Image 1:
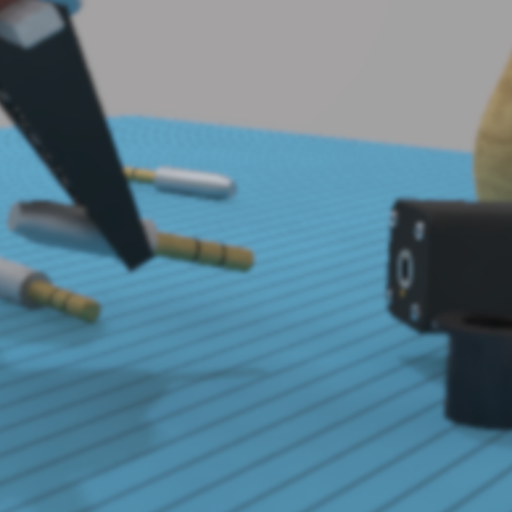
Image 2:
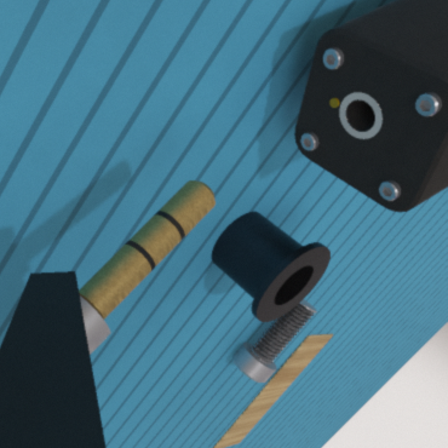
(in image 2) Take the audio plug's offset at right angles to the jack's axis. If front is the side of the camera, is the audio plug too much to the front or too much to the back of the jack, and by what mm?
Too much to the front, 2.4 mm.

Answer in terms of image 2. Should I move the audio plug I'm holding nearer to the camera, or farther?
I should move it farther.

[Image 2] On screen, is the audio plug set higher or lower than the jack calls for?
higher

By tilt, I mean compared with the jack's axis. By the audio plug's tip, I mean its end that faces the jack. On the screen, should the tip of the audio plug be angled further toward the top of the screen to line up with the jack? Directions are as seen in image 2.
No

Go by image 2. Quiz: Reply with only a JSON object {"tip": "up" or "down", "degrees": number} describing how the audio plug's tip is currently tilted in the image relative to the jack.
{"tip": "up", "degrees": 16}

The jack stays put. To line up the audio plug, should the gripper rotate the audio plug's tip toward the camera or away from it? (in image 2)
Rotate the tip 3° away from the camera.

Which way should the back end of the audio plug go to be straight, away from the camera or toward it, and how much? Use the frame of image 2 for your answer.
Toward the camera, 3 degrees.

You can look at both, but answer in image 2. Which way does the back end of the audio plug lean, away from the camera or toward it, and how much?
Away from the camera, 3 degrees.
